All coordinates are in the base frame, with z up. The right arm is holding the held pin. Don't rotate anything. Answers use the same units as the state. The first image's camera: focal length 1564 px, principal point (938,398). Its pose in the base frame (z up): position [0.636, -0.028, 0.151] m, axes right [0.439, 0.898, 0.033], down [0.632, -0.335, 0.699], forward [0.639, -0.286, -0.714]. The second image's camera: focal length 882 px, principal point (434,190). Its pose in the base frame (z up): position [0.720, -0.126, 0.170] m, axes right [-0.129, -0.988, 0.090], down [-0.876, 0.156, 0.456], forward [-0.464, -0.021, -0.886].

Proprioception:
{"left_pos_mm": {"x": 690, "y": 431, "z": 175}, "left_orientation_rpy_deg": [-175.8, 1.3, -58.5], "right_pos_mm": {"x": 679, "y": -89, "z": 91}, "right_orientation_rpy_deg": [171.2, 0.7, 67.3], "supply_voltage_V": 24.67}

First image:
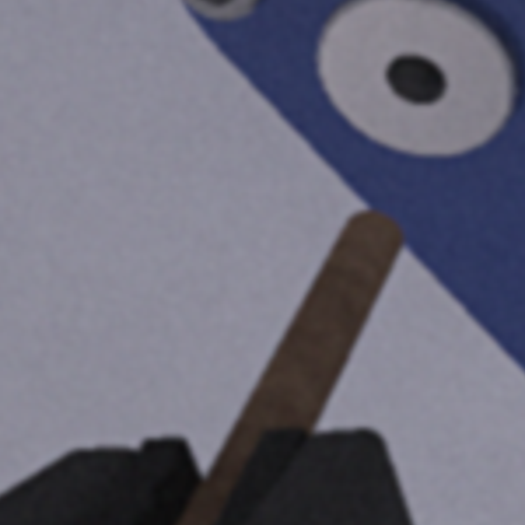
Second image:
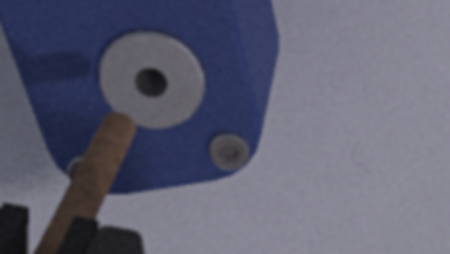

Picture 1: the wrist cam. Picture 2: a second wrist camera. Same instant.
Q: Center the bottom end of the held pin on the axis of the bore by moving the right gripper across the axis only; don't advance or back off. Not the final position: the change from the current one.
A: {"x": -1, "y": 0, "z": 0}
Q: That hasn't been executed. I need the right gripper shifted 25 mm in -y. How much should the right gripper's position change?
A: {"x": 0, "y": -25, "z": 0}
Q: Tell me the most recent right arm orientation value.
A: [171.2, 0.7, 67.3]
